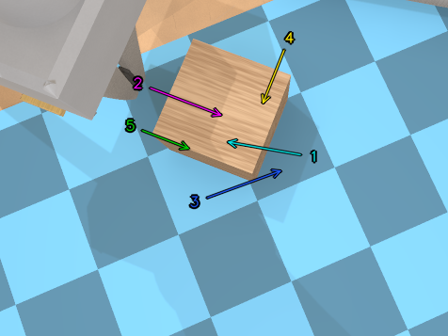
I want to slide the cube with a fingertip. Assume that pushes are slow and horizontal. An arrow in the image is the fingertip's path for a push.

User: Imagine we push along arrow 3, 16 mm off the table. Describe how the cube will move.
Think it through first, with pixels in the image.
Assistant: The push goes from (207, 197) to (280, 171).
In the image, it goes mostly right.
The center of mass is at (226, 115). Projected to the push's height, it's at (227, 120).
The push's line passes below the center of mass.
Pushing right, below the center of mass, turns it counterclockwise.
Answer: It slides, and turns counterclockwise by about 30° (seen from above).
